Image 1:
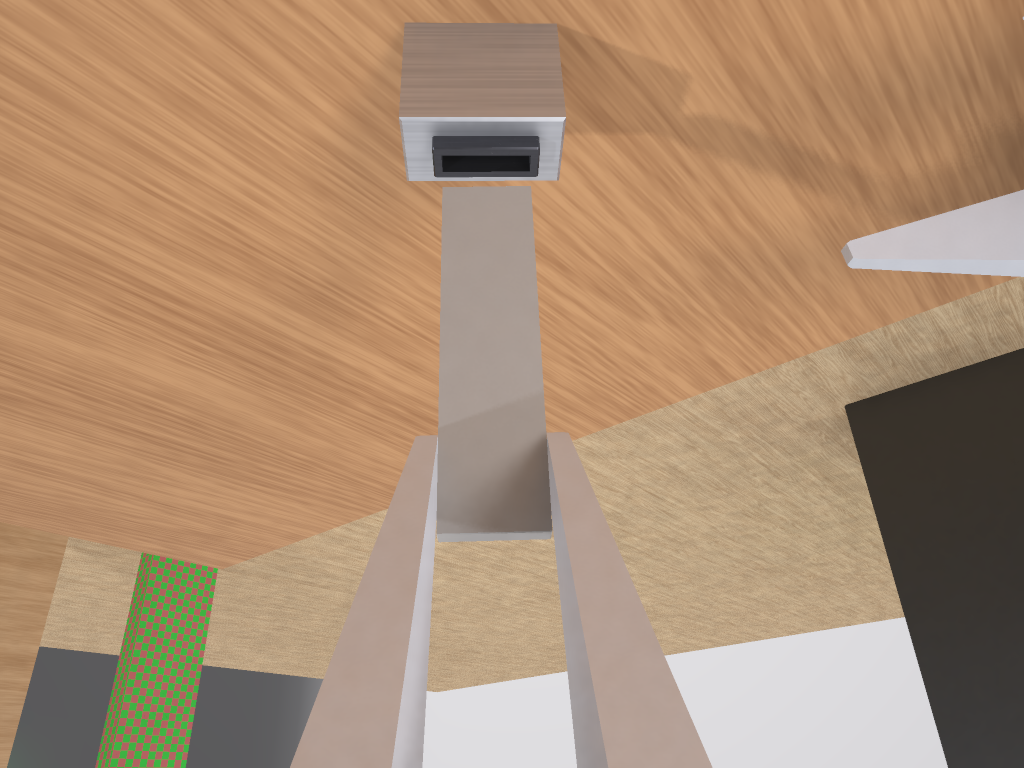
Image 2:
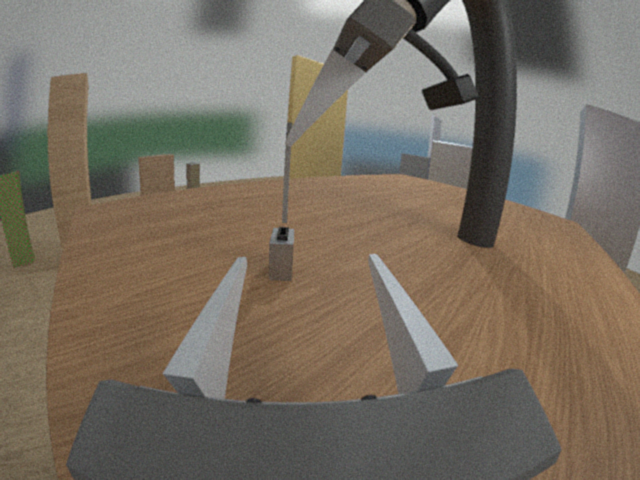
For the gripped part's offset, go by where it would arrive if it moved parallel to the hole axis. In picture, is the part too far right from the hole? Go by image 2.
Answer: Yes
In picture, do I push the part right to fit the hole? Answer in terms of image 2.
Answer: No
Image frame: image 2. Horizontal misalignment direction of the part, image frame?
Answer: right
